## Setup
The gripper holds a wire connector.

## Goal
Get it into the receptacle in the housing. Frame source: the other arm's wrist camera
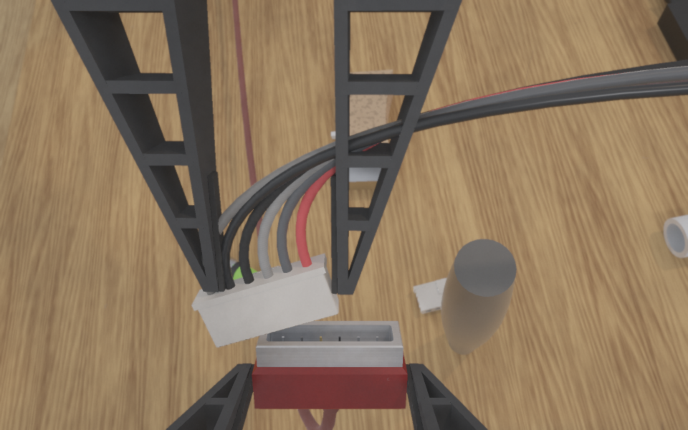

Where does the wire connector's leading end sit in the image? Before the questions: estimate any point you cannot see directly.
(278, 323)
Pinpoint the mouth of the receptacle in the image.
(330, 332)
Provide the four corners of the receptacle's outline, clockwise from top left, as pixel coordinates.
(269, 324), (391, 324), (393, 341), (265, 341)
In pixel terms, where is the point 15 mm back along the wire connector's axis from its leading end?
(260, 282)
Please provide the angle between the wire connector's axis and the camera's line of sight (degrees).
62°
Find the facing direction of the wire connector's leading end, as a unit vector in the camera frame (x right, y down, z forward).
[0.30, 0.89, 0.34]
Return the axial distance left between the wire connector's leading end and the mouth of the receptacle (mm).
6.0 mm
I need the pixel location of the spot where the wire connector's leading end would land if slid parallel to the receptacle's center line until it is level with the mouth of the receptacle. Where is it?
(279, 340)
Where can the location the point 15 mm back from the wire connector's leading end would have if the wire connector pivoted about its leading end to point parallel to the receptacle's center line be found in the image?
(275, 280)
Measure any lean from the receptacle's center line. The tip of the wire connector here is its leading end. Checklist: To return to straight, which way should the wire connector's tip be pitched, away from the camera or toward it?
The tip should be pitched 2° away from the camera.
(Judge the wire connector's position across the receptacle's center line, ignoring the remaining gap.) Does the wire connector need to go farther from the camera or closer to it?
Farther from the camera, by 2.5 mm.
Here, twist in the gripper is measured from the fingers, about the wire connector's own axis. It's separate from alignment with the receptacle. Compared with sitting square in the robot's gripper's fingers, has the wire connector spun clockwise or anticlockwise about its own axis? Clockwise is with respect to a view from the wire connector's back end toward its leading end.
anticlockwise
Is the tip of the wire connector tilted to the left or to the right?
The tip is tilted to the right.
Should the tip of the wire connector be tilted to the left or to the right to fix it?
The tip should be tilted to the left.
